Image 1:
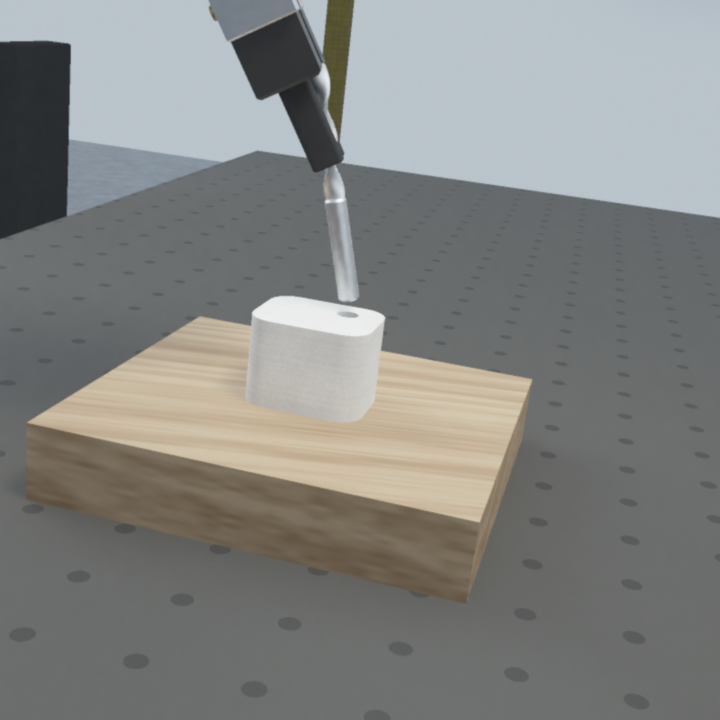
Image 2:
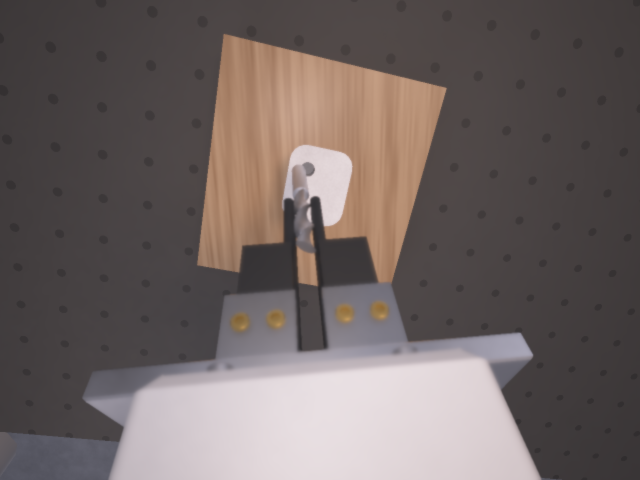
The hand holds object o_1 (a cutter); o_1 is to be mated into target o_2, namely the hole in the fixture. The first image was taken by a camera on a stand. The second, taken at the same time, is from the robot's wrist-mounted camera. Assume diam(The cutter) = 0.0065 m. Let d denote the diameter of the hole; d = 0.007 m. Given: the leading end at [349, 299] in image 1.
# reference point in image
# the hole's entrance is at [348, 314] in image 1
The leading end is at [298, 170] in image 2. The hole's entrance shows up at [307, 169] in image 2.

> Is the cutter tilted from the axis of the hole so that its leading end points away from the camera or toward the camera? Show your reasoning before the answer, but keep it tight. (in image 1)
If it were straight, the cutter would be seen about 75° from end-on
It's seen about 73° from end-on
Its tail end leans 75 - 73 = 2° toward the camera, so its leading end points away from the camera
Answer: Away

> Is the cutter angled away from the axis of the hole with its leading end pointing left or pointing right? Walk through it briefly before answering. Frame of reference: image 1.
Leading end at [349, 299]
50 mm back along its center line: [326, 138]
If it were straight, that would be at [367, 137]
The difference has a component of 40.2 px left
At about 3.38 px/mm, that's 40.2 / 3.38 = 11.9 mm
Its tail end leans asin(11.9 / 50) = 14° that way, so its leading end points right
Answer: Right

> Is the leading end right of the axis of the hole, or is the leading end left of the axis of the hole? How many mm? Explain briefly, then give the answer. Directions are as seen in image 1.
Leading end at [349, 299], hole at [348, 314]
Gap along the axis ≈ 3.7 mm
Pushed straight in, it lands at [347, 310]
Its miss has a component of 0.5 px left
Scale that way ≈ 3.22 px/mm
Offset = 0.5 / 3.22 = 0.2 mm
Answer: Left, 0.2 mm

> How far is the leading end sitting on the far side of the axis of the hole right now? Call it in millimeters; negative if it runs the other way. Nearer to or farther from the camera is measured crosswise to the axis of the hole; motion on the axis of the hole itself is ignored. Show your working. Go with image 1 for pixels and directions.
Leading end at [349, 299], hole at [348, 314]
Gap along the axis ≈ 3.7 mm
Pushed straight in, it lands at [347, 310]
Its miss has a component of 3.9 px away from the camera
Scale that way ≈ 0.89 px/mm
Offset = 3.9 / 0.89 = 4.4 mm
Answer: 4.4
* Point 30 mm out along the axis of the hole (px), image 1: [358, 219]
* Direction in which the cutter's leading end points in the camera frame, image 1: [0.13, 0.93, 0.34]
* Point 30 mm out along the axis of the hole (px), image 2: [308, 174]
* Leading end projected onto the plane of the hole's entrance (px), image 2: [298, 170]
